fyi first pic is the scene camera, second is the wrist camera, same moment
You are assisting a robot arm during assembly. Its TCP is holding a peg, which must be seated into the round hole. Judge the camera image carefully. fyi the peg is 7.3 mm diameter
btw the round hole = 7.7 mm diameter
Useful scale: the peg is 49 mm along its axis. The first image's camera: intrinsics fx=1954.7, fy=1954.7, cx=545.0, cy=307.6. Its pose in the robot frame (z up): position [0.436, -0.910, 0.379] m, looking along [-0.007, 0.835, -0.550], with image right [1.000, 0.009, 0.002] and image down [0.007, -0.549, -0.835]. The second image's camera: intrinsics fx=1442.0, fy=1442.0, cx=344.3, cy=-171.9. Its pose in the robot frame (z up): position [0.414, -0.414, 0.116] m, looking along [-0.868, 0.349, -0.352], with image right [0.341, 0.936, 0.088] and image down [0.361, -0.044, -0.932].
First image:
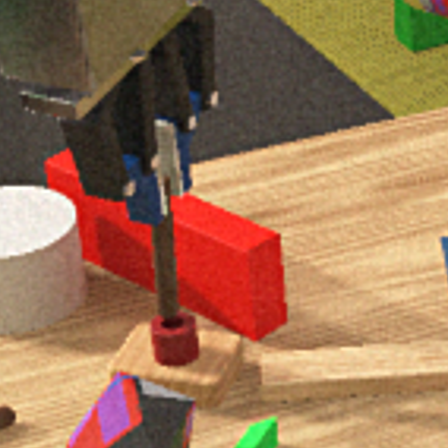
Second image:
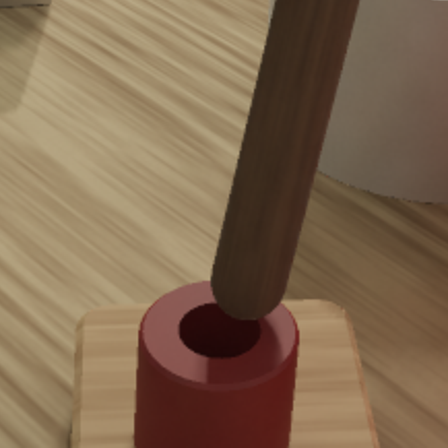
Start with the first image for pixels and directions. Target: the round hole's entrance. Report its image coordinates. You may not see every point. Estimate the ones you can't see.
[172, 322]
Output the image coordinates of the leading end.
[168, 317]
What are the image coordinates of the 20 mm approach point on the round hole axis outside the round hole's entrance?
[166, 271]
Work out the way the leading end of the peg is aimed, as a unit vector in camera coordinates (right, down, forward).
[-0.02, 0.90, 0.43]
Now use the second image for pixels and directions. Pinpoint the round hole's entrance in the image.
[219, 329]
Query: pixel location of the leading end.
[241, 310]
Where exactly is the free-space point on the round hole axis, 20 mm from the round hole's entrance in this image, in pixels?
[232, 147]
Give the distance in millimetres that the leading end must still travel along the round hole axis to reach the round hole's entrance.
0.3 mm
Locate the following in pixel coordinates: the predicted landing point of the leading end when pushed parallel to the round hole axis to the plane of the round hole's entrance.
[241, 312]
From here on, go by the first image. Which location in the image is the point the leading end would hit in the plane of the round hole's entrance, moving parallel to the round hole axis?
[168, 318]
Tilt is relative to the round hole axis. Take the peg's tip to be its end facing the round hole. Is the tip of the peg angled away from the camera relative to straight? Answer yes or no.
no
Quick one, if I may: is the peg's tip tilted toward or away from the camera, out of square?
Toward
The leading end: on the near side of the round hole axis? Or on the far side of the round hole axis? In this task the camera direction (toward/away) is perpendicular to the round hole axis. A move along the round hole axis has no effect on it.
Far side
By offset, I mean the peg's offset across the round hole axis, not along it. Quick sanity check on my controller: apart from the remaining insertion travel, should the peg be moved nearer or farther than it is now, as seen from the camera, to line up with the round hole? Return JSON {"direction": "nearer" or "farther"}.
{"direction": "nearer"}
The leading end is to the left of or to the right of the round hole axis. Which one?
Left
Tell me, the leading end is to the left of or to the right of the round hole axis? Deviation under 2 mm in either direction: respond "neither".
neither
